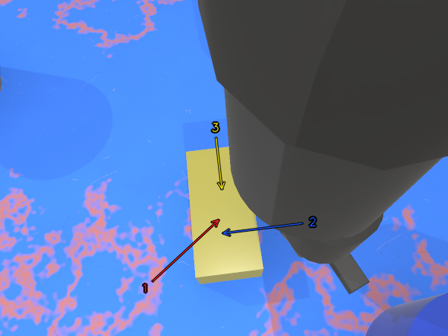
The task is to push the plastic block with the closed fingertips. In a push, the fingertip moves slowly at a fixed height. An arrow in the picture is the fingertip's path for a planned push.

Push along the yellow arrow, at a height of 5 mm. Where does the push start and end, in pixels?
From [216, 137] to [221, 188]

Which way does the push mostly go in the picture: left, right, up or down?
down

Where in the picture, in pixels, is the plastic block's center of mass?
[223, 213]

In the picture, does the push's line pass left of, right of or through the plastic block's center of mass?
Through it

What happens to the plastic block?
It slides along with almost no turn.
